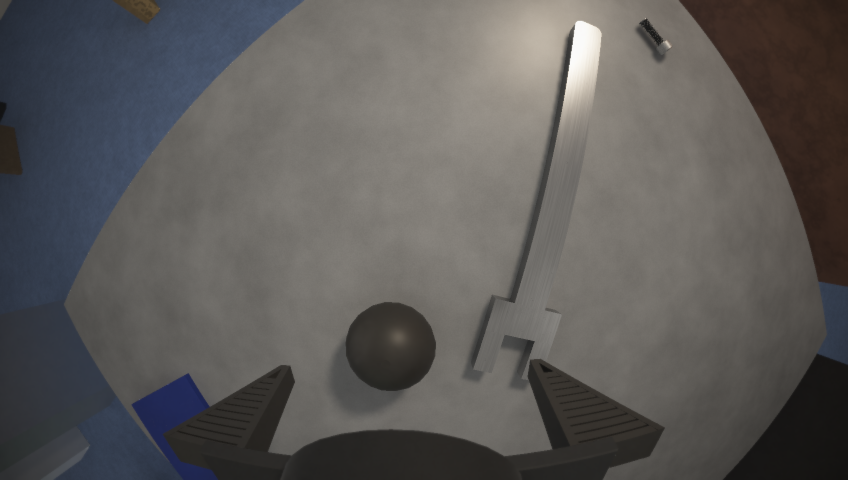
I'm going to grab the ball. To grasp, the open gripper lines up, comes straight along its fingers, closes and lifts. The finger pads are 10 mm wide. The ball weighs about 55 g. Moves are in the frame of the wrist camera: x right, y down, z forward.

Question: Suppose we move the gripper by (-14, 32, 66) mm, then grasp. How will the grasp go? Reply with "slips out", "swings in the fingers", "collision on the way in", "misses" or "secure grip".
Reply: slips out
